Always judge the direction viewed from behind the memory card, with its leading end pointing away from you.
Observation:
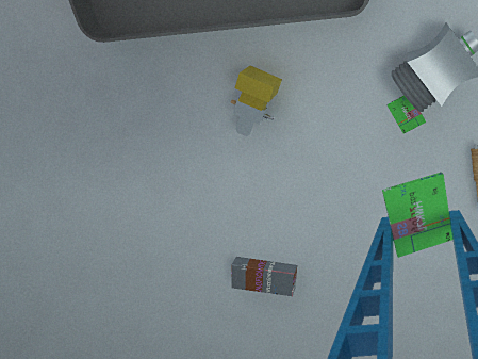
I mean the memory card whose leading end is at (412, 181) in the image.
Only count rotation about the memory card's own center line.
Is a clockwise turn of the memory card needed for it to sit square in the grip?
no
